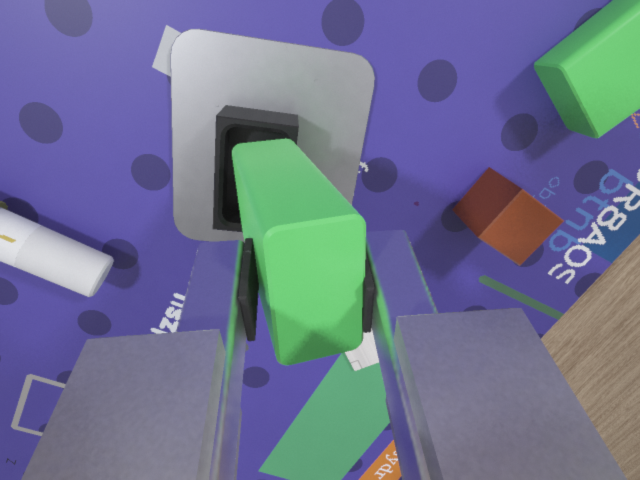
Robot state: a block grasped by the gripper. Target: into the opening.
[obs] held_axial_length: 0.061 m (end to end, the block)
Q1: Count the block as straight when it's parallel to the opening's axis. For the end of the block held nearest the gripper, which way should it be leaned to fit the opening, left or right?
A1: left
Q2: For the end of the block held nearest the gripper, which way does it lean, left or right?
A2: right
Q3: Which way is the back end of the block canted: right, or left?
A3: It's canted right.
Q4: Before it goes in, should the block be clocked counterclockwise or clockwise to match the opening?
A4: clockwise
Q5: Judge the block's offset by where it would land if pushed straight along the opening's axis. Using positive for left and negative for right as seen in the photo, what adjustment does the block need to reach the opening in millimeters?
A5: +6 mm
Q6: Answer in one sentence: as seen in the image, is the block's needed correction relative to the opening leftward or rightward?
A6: Its needed correction is leftward.
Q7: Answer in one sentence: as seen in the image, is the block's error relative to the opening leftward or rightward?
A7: Its error is rightward.
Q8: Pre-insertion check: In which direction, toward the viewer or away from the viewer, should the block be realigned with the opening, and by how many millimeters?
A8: Away from the viewer, 1 mm
